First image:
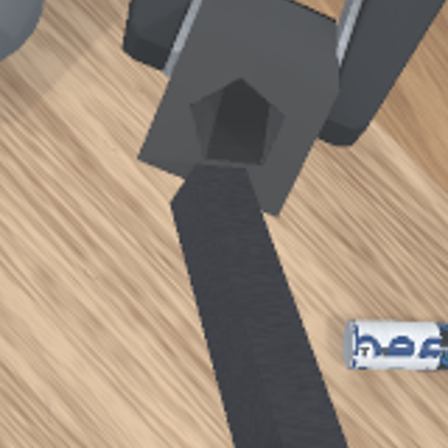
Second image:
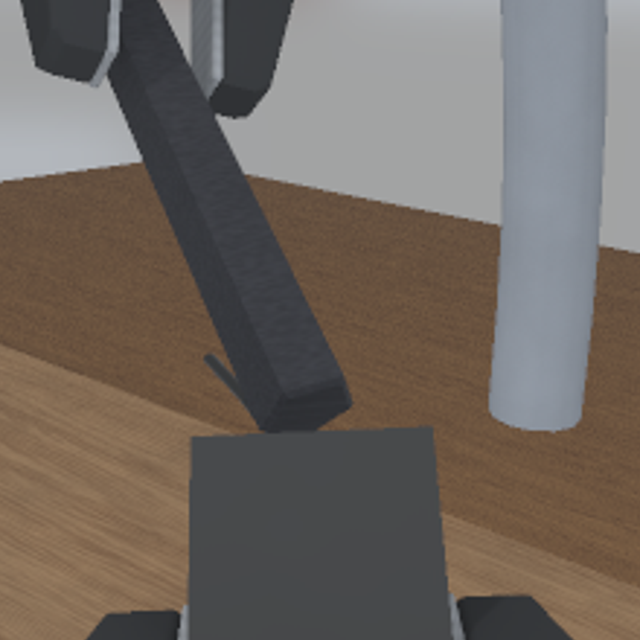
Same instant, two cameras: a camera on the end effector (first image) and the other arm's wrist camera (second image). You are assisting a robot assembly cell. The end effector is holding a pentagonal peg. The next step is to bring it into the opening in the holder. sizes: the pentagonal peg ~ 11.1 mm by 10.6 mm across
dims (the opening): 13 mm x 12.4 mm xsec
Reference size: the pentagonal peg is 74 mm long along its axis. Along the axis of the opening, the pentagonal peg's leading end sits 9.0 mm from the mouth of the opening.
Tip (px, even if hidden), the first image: (211, 192)
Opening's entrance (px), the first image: (236, 125)
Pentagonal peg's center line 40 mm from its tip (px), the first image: (283, 417)
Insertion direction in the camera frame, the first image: [0.01, -0.43, 0.90]
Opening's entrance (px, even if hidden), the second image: (313, 471)
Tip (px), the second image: (311, 412)
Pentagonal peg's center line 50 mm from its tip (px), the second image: (167, 104)
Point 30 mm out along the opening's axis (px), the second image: (302, 213)
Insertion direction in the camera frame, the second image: [0.04, 0.88, -0.48]
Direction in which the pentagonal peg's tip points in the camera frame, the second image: [0.38, 0.75, -0.54]
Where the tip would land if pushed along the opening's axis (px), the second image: (314, 493)
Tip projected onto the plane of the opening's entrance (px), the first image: (217, 166)

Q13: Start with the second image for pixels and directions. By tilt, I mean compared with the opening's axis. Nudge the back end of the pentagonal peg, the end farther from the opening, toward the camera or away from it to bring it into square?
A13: Toward the camera

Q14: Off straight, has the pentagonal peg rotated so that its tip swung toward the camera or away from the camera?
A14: Toward the camera

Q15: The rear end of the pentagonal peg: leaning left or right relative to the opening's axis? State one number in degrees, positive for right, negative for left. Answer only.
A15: -20

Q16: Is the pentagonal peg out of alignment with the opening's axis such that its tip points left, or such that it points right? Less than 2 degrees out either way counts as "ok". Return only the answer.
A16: Right

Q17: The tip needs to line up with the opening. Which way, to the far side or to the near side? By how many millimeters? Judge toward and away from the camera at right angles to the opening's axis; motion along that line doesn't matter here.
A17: Near side, 6.8 mm

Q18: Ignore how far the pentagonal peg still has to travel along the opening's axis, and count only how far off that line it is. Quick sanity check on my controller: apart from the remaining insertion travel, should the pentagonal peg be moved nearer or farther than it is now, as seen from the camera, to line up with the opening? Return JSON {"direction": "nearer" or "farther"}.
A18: {"direction": "nearer"}

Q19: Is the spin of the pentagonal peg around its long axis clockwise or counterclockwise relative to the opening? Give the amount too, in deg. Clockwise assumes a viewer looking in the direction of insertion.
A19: Counterclockwise, 27 degrees

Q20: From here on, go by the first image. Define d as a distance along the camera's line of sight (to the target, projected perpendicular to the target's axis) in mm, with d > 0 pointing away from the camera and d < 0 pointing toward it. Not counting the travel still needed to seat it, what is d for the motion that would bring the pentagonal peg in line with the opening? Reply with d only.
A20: -6.6
